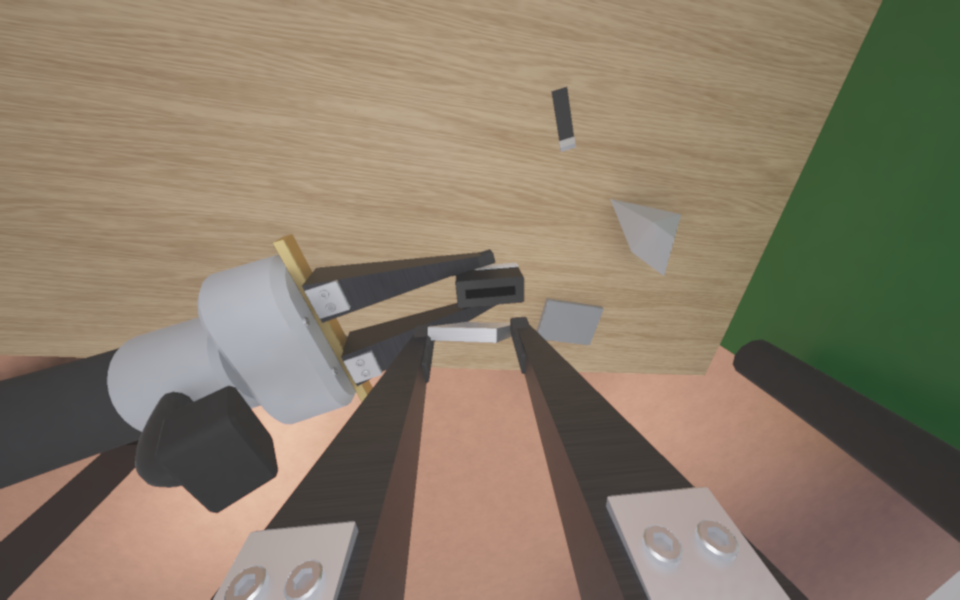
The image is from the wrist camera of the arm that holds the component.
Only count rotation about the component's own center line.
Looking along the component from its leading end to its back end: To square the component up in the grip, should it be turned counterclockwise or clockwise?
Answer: Clockwise
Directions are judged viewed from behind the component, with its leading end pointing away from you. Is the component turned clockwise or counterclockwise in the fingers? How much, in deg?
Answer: Clockwise, 5 degrees
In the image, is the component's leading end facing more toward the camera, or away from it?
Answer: Away
